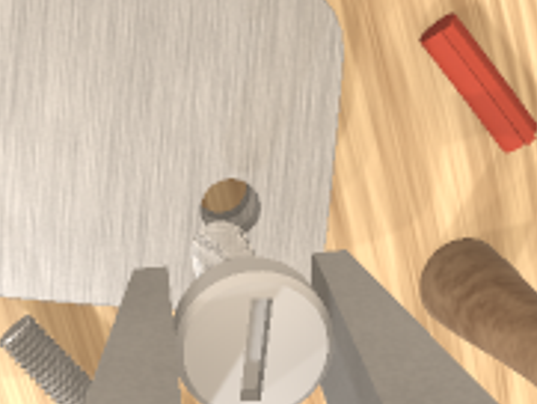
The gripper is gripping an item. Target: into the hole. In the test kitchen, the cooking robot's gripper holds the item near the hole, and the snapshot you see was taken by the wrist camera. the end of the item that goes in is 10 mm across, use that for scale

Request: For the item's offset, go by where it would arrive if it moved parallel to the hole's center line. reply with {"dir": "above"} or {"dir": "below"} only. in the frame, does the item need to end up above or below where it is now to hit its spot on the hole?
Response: {"dir": "above"}
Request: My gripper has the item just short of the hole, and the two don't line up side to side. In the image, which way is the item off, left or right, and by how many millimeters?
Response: Left, 3.4 mm
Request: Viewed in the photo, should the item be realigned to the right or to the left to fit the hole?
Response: Right
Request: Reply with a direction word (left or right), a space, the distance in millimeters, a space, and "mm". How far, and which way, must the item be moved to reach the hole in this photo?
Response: right 3.4 mm
